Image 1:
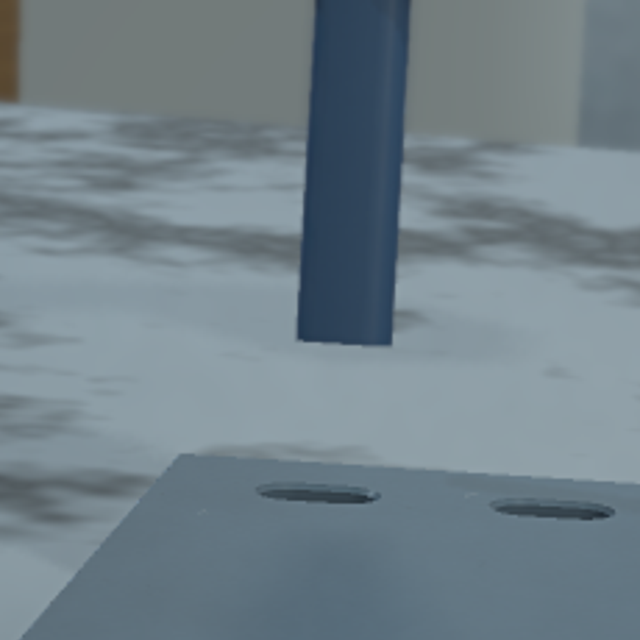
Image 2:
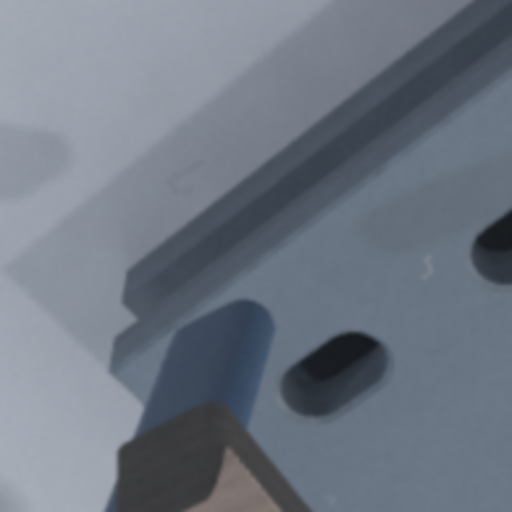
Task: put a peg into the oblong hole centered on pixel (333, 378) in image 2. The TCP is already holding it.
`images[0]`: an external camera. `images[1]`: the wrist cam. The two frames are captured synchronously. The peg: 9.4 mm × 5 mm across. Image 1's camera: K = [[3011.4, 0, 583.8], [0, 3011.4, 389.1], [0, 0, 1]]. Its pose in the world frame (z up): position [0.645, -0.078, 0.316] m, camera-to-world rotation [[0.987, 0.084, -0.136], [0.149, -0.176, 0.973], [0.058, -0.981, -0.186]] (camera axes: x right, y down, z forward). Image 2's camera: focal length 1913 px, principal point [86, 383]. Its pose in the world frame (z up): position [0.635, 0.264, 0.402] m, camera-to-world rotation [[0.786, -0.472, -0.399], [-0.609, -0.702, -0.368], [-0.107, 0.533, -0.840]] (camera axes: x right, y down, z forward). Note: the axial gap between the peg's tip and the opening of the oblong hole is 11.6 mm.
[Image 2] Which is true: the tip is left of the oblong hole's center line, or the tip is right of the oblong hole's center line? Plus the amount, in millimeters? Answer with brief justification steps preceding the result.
Tip at [222, 338], oblong hole at [333, 378]
Gap along the axis ≈ 11.6 mm
Pushed straight in, it lands at [228, 271]
Its miss has a component of 109.4 px left
Scale that way ≈ 11.26 px/mm
Offset = 109.4 / 11.26 = 9.7 mm
Answer: Left, 9.7 mm
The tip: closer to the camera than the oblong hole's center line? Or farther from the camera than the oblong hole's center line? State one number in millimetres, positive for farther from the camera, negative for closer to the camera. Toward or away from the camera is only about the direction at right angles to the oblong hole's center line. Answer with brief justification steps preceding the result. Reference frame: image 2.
Image 2: tip at [222, 338], oblong hole at [333, 378]
Image 1: tip at [343, 343], oblong hole at [317, 493]
Let g be the gap along the axis, d the offset away from image 2's camera, and s the offset to the right in image 2
s ≈ -9.7 mm
In image 2 it looks -3.4 mm out along the axis: 0.53 g + 0.85 d + 0.04 s = -3.4
In image 1 it looks 14.5 mm out along the axis: 0.97 g - 0.14 d - 0.17 s = 14.5
Solving: g = 11.7 mm, d = -10.8 mm
Answer: -10.8
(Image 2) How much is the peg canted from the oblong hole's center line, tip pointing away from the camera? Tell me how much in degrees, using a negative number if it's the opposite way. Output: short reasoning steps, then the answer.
Tip at [222, 338]
10 mm back along its center line: [204, 391]
If it were straight, that would be at [216, 403]
The difference has a component of 10.6 px closer to the camera
At about 10.67 px/mm, that's 10.6 / 10.67 = 1.0 mm
Its rear end leans asin(1.0 / 10) = 6° that way, so its tip points farther from the camera
Answer: 6
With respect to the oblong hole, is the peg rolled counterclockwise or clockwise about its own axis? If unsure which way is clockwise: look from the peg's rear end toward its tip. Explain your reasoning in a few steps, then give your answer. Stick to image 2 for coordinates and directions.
Across its tip, its midline runs from [206, 314] to [237, 362]
Matched to the oblong hole, that would run from [202, 316] to [241, 359]
So it's rolled about 10° clockwise
Answer: Clockwise
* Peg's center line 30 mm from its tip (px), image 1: [361, 30]
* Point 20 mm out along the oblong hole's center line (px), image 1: [326, 279]
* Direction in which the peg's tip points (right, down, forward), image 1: [-0.06, 1.00, 0.05]
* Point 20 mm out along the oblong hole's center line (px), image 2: [333, 507]
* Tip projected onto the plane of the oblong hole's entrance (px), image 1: [338, 460]
